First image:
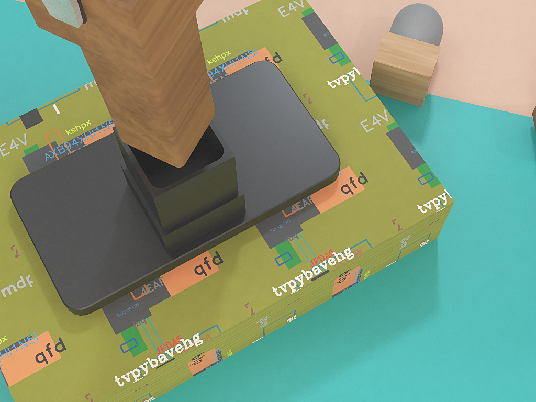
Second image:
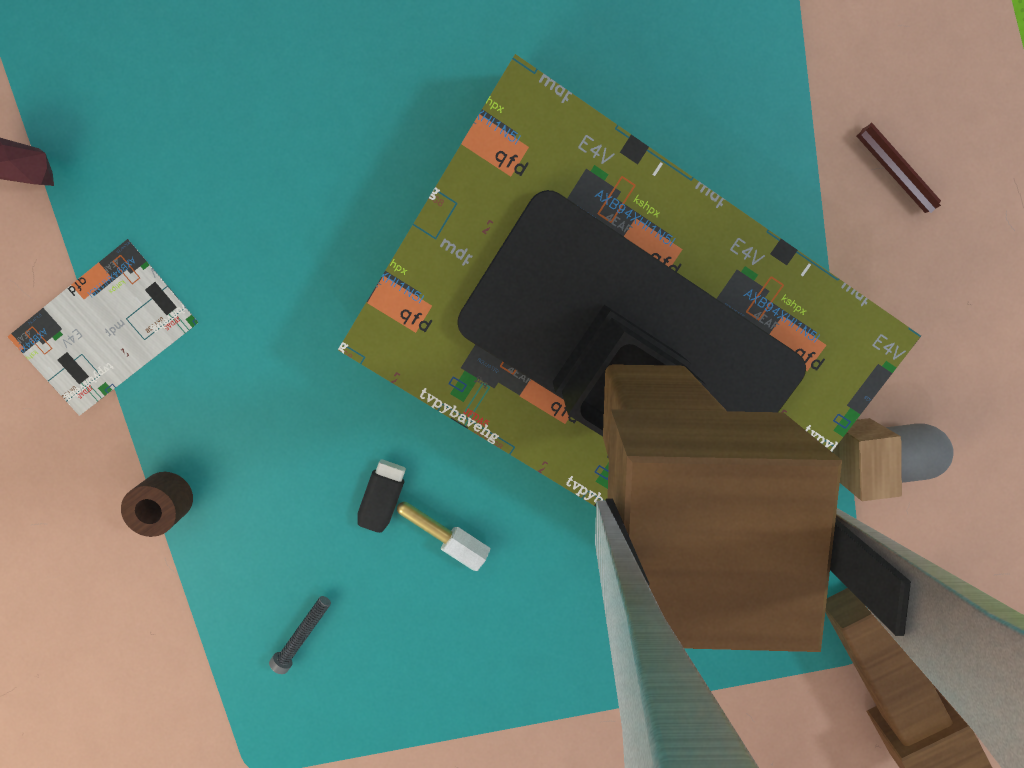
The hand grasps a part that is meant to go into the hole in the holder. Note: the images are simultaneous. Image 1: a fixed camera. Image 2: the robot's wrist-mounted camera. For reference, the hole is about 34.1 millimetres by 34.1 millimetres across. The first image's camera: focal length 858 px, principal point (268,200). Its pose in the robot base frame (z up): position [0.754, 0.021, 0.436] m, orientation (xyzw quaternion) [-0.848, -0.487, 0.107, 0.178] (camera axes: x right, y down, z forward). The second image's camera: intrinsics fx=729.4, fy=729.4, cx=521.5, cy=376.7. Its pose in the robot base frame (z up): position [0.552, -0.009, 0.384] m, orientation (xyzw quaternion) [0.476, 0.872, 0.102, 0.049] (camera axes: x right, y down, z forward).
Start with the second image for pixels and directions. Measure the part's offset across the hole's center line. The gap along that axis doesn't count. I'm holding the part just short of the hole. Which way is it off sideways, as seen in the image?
Right.
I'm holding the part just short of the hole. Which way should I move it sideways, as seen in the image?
Left.
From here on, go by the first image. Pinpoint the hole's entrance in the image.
(173,141)
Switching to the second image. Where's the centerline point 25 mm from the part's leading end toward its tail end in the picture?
(655,423)
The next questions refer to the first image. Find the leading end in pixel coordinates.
(168,126)
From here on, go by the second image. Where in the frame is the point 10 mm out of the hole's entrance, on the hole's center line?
(641,407)
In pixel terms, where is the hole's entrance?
(637,400)
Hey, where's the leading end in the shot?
(644,404)
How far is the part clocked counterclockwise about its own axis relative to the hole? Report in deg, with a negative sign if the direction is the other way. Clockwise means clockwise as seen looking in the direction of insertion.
32
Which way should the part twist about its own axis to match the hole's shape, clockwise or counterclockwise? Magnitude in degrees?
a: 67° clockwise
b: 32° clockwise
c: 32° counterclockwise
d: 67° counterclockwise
b
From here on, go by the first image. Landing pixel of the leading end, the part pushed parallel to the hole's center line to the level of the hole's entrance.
(171,139)
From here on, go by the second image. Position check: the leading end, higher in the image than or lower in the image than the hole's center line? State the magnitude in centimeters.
0.1 cm higher
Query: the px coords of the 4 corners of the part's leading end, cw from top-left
(607,366), (685,367), (681,442), (605,440)
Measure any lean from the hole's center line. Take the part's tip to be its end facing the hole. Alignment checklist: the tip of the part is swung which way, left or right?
right
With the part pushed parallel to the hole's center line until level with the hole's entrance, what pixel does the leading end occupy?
(639,397)
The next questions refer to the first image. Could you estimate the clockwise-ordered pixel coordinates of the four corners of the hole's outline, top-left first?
(118,129), (189,93), (228,154), (155,192)
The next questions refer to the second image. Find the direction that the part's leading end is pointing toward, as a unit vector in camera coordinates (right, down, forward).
[0.03, -0.22, 0.98]
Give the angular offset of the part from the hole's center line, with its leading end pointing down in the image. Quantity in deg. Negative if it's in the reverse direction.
1
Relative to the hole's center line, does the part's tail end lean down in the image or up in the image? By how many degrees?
1° up
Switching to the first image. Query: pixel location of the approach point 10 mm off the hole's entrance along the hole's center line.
(170,130)
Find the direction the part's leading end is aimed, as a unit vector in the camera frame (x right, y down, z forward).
[0.04, 0.38, 0.93]
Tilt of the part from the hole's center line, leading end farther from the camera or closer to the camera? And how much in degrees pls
1° farther
